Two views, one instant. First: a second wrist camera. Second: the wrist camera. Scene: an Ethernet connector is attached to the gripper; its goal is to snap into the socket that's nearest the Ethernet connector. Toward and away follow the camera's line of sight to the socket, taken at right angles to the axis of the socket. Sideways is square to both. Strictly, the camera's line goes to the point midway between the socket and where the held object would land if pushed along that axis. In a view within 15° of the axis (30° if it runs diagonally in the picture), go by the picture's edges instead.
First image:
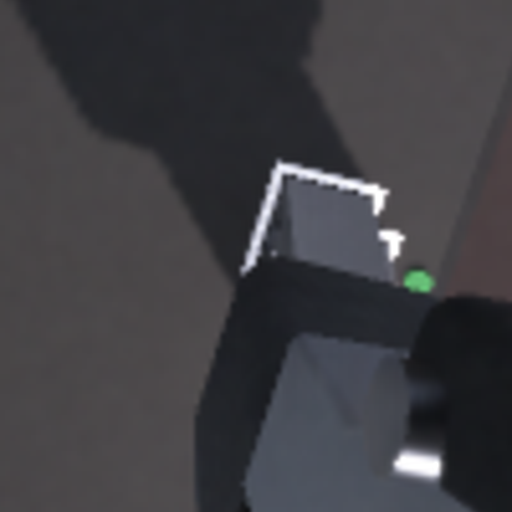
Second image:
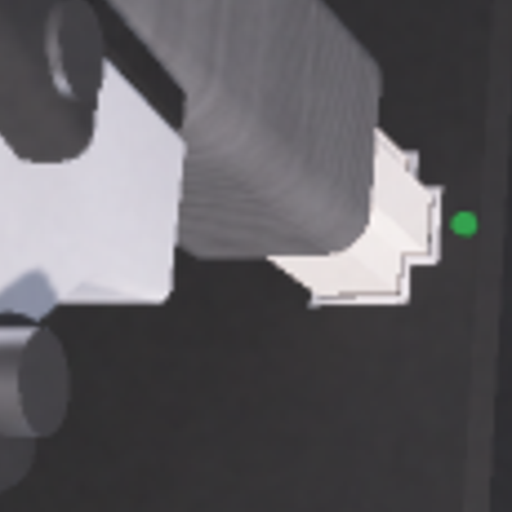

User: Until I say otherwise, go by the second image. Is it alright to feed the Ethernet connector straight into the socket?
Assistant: Yes. It's lined up and straight, so guide it straight in.
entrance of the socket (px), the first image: (306, 251)
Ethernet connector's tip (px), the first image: (307, 252)
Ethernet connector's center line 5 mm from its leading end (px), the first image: (312, 290)
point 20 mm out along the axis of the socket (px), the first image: (328, 418)
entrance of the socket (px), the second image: (364, 228)
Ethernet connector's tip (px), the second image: (364, 227)
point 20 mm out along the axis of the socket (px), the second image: (248, 125)
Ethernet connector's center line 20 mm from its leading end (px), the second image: (248, 124)
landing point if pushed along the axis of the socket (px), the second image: (365, 228)
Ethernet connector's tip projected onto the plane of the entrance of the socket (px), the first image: (307, 251)
